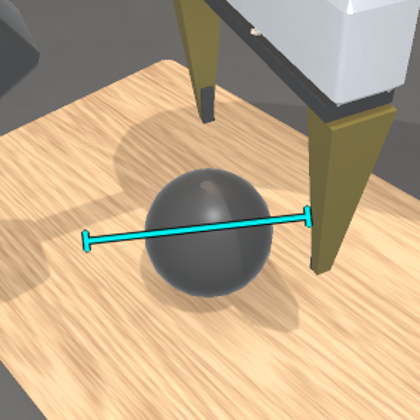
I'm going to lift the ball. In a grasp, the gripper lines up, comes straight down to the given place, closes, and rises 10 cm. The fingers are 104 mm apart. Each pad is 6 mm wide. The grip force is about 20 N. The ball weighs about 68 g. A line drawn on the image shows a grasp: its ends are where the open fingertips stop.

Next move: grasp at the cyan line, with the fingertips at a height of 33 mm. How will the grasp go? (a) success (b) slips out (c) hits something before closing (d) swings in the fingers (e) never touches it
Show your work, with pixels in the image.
Open fingertips: (86, 241) and (308, 216)
Way in: clear.
The fingers overlap it by 27 mm from their tips.
Width at the pads: 58 mm
Once gripped, the pads press on it about 10° from head-on.
Weight: about 68 g
Center of mass: (209, 232), 1 mm horizontally from the middle of where it's gripped
The pads can hold that.
Answer: a
